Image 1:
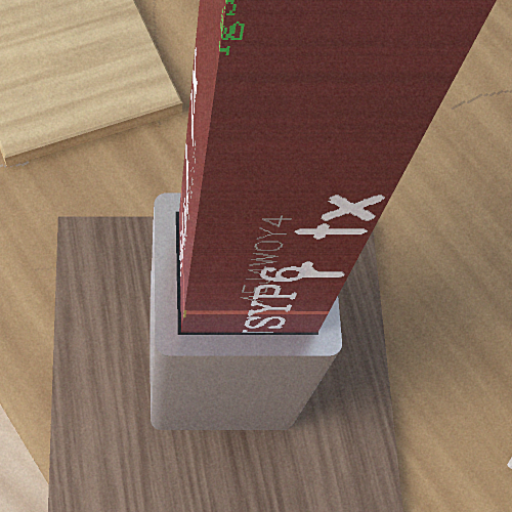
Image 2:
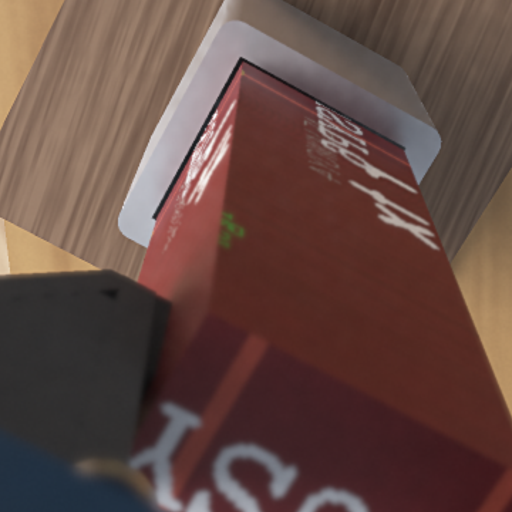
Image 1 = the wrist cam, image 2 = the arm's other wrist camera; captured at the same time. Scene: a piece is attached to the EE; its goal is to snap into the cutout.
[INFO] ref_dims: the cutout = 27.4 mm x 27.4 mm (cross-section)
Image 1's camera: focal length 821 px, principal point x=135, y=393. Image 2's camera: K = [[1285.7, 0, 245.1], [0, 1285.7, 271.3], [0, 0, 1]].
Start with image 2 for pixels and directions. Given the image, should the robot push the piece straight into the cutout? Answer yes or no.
Yes. It's lined up and straight, so guide it straight in.
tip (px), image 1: x=246, y=271
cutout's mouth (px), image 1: x=245, y=271
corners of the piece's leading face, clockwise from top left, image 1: x=179, y=212, x=308, y=212, x=318, y=332, x=181, y=332
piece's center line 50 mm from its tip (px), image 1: x=292, y=107
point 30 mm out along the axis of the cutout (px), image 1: x=268, y=187
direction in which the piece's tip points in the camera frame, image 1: [0.00, 0.32, 0.95]
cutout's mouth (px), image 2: x=277, y=183
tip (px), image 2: x=279, y=184
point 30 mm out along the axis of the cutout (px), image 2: x=277, y=245
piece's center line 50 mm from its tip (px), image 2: x=280, y=303
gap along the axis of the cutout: 0.2 mm
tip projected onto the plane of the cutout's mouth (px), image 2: x=279, y=184
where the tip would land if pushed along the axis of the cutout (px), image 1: x=246, y=271
